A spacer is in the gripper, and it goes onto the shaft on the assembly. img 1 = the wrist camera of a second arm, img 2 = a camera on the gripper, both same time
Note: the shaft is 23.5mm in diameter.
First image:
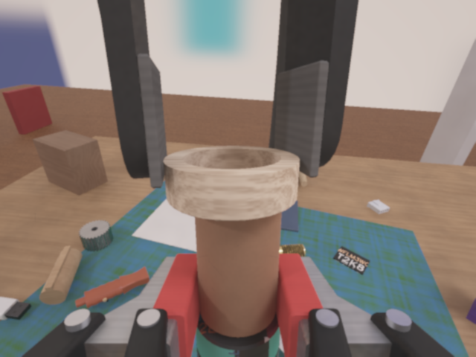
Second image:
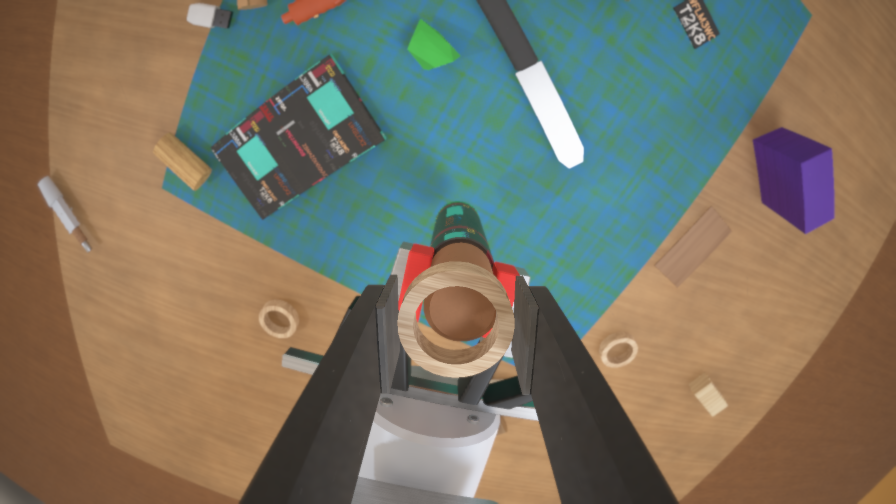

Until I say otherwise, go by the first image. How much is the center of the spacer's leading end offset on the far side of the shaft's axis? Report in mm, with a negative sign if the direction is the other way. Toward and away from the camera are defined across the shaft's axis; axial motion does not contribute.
-1.8

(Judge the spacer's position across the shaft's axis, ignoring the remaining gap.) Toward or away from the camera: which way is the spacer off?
Toward the camera

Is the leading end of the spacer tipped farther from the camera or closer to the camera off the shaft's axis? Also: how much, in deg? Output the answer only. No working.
0°

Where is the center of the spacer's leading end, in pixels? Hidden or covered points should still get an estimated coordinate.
(232, 192)

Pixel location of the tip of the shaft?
(237, 190)

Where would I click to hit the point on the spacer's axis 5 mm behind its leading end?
(232, 174)

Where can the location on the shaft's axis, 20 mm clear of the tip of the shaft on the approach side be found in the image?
(237, 113)

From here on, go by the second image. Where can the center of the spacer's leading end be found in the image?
(455, 313)

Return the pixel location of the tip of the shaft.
(462, 309)

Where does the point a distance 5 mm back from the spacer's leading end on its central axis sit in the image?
(456, 320)

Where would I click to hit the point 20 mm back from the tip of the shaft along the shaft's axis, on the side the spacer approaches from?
(463, 338)

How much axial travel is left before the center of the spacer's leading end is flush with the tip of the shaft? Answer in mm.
0.2 mm

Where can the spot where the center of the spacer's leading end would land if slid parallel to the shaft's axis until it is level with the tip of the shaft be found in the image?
(455, 313)

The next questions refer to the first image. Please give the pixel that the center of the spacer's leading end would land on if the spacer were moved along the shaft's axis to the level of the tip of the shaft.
(232, 193)
